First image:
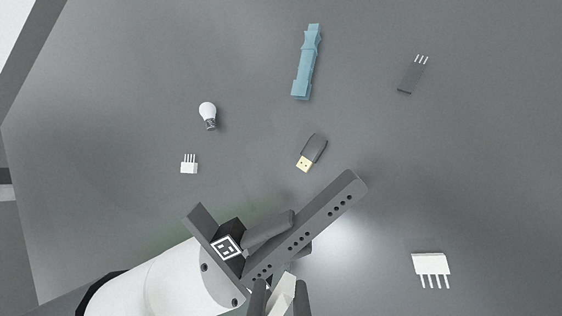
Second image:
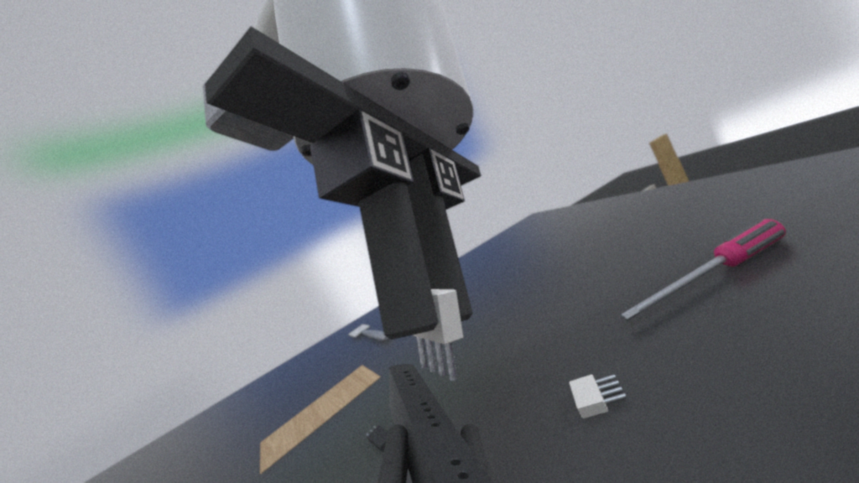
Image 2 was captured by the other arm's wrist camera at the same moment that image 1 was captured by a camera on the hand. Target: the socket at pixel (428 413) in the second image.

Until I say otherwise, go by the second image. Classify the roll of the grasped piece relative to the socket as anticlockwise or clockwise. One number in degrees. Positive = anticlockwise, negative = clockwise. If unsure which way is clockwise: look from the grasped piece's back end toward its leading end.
18

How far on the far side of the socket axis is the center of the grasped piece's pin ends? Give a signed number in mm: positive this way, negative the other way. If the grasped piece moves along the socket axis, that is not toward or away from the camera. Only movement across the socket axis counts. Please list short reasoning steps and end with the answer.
The second image: leading end at [438, 372], socket at [428, 413]
The first image: leading end at [283, 274], socket at [298, 241]
Let g be the gap along the axis, d the offset away from the second image's camera, and s the offset to the right in the second image
s ≈ 3.1 mm
In the second image it looks 10.2 mm out along the axis: 0.91 g + 0.41 d - 0.01 s = 10.2
In the first image it looks -9.2 mm across the axis (right is positive): 0.88 d + 0.47 s = -9.2
Solving: g = 16.7 mm, d = -12.1 mm
Answer: -12.1

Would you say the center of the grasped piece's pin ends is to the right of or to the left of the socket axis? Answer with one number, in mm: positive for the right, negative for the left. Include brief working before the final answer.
Leading end at [438, 372], socket at [428, 413]
Gap along the axis ≈ 16.6 mm
Pushed straight in, it lands at [439, 432]
Its miss has a component of 10.3 px to the right
Scale that way ≈ 3.29 px/mm
Offset = 10.3 / 3.29 = 3.1 mm
Answer: 3.1

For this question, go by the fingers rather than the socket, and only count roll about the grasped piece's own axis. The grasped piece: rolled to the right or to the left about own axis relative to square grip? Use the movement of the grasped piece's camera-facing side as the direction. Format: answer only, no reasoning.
left

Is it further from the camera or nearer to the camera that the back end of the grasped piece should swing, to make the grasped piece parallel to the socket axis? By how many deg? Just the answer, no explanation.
further, 2°

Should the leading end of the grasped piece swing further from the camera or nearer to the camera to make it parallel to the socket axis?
nearer
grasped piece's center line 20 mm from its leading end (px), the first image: [278, 305]
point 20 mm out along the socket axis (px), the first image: [300, 265]
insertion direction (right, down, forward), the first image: [0.03, -0.26, 0.96]
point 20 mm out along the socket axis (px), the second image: [427, 349]
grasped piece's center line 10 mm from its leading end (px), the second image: [432, 337]
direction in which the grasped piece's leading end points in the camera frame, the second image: [0.15, 0.99, -0.04]
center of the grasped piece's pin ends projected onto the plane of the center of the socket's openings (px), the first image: [284, 253]
